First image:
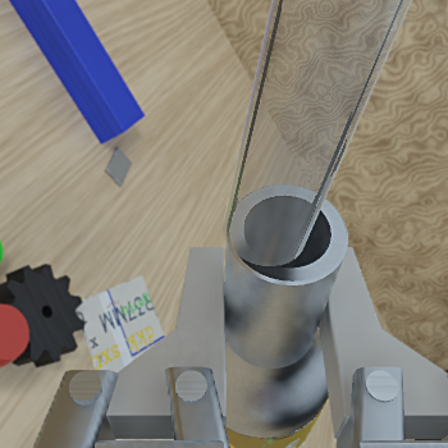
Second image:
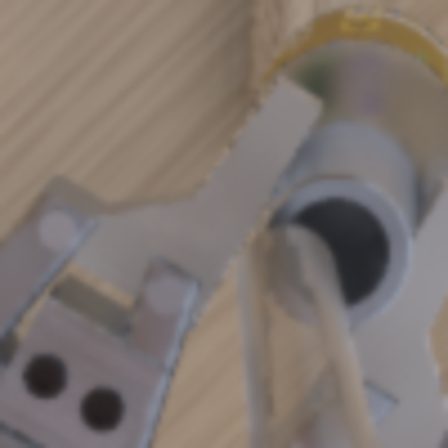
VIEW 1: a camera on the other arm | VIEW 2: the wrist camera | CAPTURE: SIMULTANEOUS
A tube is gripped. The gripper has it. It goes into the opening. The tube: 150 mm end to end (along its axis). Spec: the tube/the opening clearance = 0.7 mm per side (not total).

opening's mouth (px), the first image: (287, 230)
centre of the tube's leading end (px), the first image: (264, 230)
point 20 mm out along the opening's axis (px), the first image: (307, 128)
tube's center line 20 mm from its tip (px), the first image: (302, 114)
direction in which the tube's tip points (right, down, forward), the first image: [-0.11, 0.60, 0.79]
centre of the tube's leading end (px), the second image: (285, 275)
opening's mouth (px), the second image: (334, 254)
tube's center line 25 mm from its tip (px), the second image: (296, 346)
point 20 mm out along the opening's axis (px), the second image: (325, 300)
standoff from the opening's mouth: 5 mm
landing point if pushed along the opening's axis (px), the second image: (288, 263)
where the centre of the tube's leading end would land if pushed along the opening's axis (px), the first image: (261, 251)
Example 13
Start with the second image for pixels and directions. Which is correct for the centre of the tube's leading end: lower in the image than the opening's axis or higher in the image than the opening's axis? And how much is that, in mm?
1 mm lower
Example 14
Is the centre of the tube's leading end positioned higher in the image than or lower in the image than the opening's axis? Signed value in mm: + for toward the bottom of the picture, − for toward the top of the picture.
+1
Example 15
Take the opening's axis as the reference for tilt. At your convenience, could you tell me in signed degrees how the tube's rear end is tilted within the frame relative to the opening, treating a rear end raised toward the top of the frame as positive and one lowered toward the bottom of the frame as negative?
-2°
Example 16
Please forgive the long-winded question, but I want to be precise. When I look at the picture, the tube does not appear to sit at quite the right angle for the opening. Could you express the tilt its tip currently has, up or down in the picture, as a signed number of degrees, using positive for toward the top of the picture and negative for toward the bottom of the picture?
+2°
